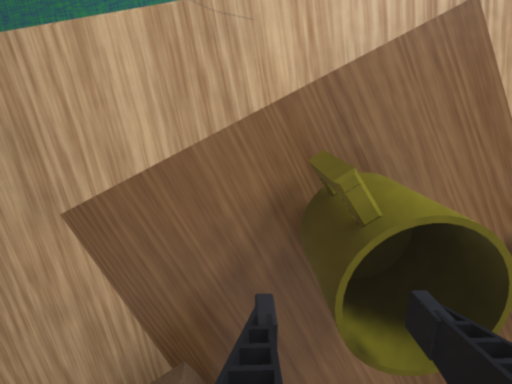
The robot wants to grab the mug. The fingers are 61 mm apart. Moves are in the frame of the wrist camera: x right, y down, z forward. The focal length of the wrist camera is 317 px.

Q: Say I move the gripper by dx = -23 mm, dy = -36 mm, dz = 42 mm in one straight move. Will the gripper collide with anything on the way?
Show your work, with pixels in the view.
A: Path of the gripper's tip: (340, 310) to (282, 221)
Height above the table: 98 mm to 47 mm
After 45 mm, a finger hits the mug at (378, 244).
Answer: Yes

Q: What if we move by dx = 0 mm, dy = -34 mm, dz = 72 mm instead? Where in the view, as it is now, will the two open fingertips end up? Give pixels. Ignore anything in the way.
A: (267, 220) and (356, 219)

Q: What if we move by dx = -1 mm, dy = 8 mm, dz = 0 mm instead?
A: (270, 329) and (404, 326)
